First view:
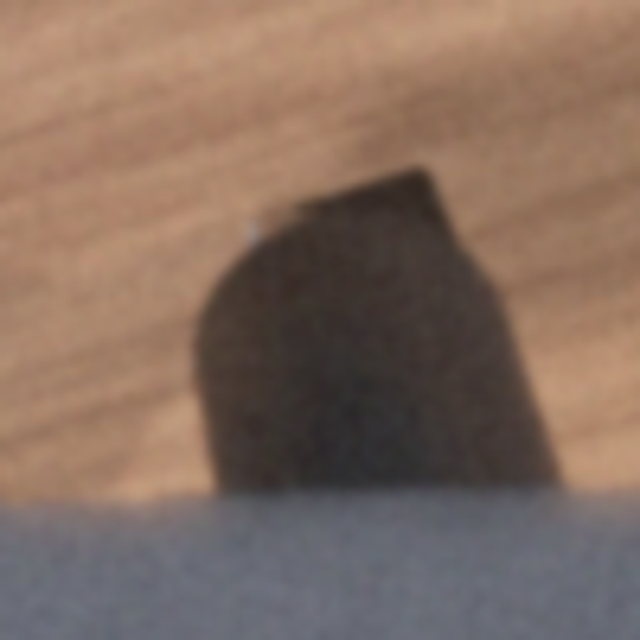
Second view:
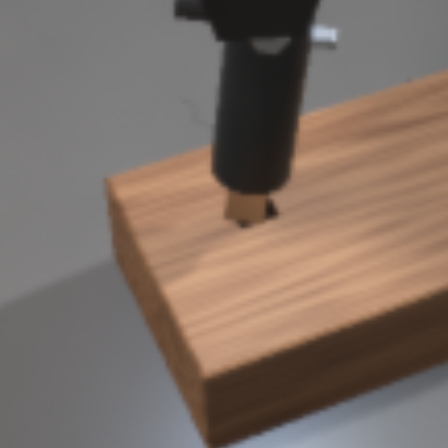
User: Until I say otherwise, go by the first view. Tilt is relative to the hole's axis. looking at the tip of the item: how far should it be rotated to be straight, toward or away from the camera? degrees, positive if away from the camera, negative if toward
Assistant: -2°
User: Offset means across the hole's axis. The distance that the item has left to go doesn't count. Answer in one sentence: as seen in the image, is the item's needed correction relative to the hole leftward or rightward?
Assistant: Its needed correction is rightward.
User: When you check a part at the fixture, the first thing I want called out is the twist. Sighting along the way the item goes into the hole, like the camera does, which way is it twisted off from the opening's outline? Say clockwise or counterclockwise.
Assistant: clockwise
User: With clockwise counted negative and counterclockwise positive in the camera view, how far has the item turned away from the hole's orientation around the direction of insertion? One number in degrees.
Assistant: -27°
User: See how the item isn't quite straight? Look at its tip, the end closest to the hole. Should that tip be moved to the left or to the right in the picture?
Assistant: Right
